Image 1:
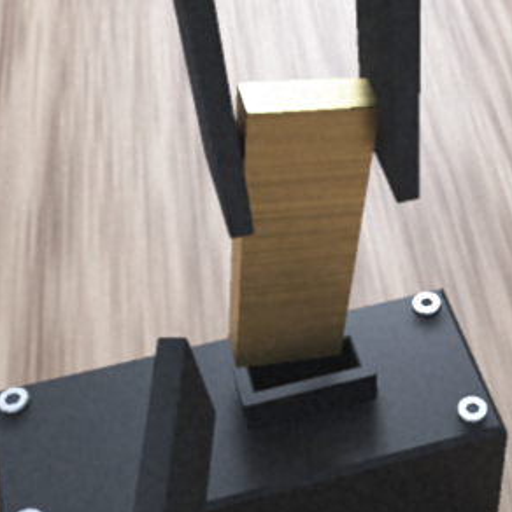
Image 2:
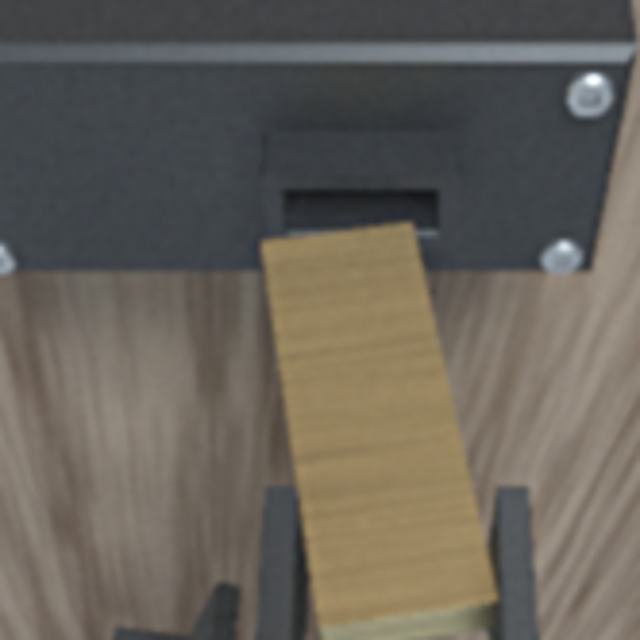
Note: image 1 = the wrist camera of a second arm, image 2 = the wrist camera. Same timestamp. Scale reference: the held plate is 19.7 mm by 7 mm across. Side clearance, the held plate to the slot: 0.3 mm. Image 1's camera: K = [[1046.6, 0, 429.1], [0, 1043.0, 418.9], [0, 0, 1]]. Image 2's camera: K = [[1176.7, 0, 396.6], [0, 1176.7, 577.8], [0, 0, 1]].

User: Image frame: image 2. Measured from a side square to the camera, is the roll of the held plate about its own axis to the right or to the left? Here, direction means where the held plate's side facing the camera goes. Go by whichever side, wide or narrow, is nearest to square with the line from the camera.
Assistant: right

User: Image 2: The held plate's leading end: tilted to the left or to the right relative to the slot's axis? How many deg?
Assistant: left, 10°

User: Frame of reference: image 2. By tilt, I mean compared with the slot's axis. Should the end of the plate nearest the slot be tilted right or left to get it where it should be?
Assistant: right

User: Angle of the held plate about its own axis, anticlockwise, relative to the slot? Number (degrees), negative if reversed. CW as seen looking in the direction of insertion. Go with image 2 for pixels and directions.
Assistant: 0

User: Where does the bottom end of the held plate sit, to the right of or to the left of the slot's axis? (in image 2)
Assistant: left

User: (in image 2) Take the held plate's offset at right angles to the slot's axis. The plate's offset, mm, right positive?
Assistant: -3.0 mm

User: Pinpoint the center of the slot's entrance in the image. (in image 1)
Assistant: x=302, y=363

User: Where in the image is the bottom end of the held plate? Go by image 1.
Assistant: x=284, y=347

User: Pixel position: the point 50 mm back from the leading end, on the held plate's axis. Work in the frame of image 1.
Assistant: x=306, y=127

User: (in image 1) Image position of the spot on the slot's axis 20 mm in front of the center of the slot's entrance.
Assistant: x=292, y=292

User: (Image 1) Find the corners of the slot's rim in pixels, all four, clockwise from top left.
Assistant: x=246, y=361, x=348, y=337, x=359, y=365, x=255, y=391

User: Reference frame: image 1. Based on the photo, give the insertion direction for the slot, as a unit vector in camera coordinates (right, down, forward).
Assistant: [-0.01, 0.59, 0.81]

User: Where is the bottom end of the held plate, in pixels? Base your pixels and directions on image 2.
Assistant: x=337, y=250

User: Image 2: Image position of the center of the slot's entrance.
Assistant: x=361, y=213

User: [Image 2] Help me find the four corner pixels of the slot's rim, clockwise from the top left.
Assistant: x=283, y=191, x=437, y=191, x=435, y=233, x=288, y=233

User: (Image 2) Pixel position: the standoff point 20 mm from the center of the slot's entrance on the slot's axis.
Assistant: x=359, y=329

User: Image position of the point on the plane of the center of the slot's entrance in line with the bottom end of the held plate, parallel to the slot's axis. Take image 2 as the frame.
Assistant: x=338, y=215

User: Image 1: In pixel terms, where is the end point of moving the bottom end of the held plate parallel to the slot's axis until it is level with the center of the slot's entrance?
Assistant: x=287, y=368
